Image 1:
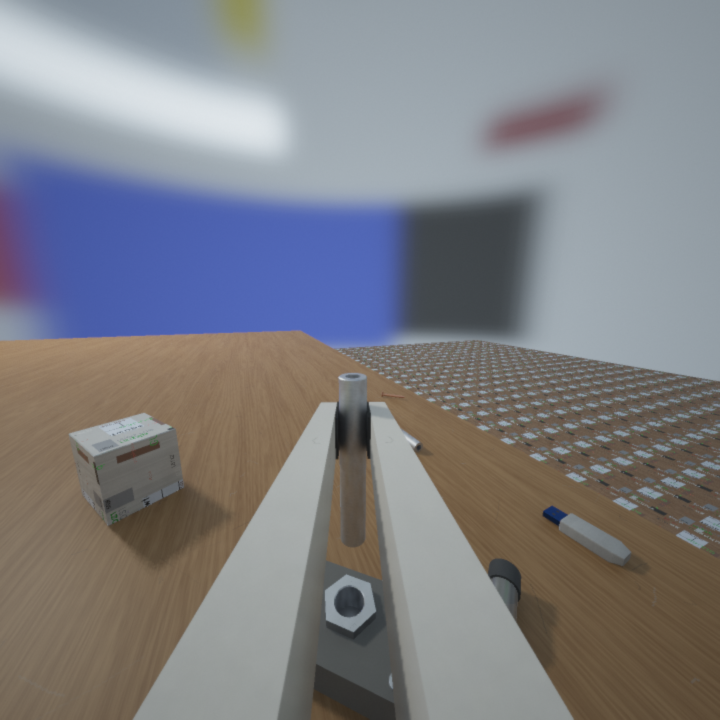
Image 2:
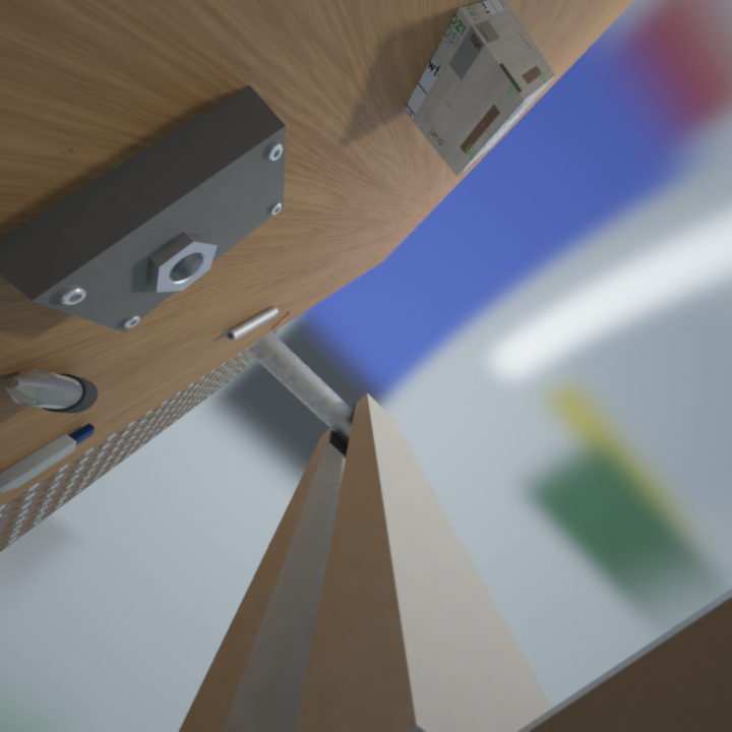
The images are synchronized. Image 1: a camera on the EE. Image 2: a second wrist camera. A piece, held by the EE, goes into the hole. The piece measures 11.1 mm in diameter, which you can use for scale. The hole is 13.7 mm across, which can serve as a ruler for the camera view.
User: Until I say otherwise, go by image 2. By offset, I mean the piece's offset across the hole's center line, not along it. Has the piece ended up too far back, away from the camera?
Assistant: Yes

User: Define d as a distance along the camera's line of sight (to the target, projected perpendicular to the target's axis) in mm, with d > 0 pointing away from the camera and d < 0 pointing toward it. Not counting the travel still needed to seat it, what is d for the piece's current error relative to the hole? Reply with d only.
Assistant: 1

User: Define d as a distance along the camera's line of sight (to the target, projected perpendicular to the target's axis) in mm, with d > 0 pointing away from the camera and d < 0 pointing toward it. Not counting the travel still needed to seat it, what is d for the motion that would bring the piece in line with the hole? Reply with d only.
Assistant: -1

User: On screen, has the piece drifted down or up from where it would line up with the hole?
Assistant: Down

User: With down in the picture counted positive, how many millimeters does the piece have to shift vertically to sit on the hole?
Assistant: -1 mm

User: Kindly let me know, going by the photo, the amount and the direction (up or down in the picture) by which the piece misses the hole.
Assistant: Down, 1 mm
